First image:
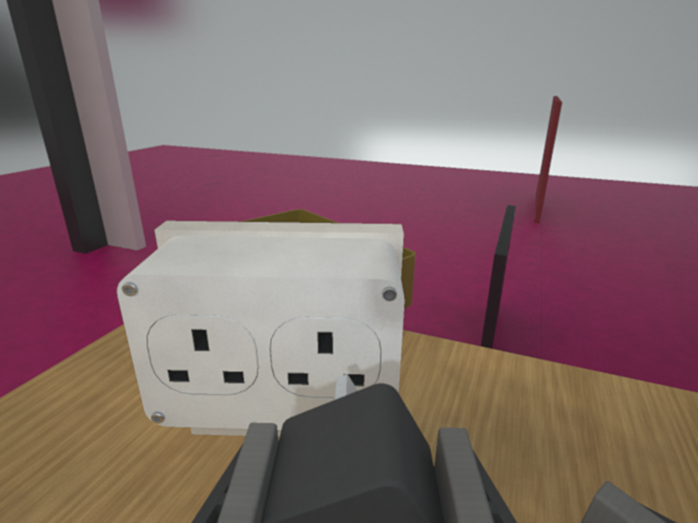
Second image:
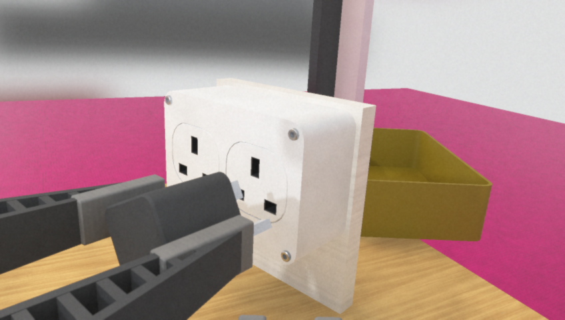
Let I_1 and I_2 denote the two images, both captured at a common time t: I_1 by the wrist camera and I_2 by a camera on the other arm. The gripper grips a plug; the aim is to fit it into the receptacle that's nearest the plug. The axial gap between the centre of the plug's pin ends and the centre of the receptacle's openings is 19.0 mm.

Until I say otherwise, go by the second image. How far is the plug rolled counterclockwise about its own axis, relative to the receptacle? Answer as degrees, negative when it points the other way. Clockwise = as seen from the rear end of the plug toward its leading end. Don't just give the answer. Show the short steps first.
Across its leading end, its midline runs from [235, 180] to [251, 230]
Matched to the receptacle, that would run from [244, 181] to [242, 229]
So it's rolled about 28° counterclockwise
Answer: 28

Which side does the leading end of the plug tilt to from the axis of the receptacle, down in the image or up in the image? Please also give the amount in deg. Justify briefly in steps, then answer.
Leading end at [243, 205]
50 mm back along its center line: [140, 245]
If it were straight, that would be at [140, 244]
The difference has a component of 0.7 px down in the image
At about 2.83 px/mm, that's 0.7 / 2.83 = 0.2 mm
Its rear end leans asin(0.2 / 50) = 0° that way
Answer: 0°

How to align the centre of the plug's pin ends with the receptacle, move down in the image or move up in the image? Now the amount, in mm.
8.5 mm up

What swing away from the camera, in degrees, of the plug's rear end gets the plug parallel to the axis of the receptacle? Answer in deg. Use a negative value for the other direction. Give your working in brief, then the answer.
If it were straight, the plug would be seen about 51° from end-on
It's seen about 51° from end-on
Its rear end leans 51 - 51 = 0°
Answer: 0

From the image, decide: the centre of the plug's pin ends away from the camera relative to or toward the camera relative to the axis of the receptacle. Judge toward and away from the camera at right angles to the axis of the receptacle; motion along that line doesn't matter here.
toward

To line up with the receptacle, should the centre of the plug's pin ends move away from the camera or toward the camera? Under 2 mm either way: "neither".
away
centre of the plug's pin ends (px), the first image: [357, 399]
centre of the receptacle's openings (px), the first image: [325, 359]
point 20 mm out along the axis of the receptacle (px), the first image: [320, 394]
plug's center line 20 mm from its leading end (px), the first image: [356, 444]
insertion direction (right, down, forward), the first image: [0.03, -0.40, 0.92]
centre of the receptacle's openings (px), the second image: [254, 182]
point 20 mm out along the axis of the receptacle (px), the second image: [223, 192]
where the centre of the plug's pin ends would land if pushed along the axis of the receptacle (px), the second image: [272, 194]
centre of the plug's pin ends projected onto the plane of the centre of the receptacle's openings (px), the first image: [357, 365]
